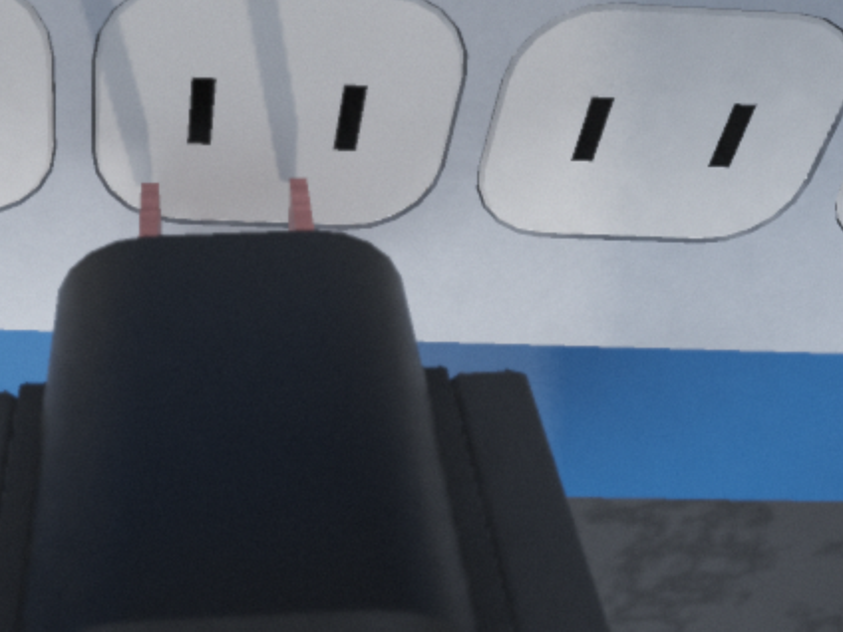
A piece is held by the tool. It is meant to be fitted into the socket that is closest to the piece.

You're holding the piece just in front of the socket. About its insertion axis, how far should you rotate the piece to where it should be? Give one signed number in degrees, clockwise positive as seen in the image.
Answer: +6°
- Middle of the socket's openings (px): x=276, y=115
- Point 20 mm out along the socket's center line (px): x=295, y=277
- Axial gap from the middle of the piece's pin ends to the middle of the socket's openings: 2 mm
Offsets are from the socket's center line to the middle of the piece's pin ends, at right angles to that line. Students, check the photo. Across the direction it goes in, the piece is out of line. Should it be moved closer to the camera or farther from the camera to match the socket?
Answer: Closer
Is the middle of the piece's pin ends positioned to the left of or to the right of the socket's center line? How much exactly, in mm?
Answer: Left, 5 mm
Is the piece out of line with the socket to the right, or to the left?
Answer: left
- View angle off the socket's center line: 35°
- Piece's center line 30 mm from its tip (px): x=238, y=494
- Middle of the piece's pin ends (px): x=224, y=205
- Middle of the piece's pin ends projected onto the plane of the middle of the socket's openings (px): x=224, y=191
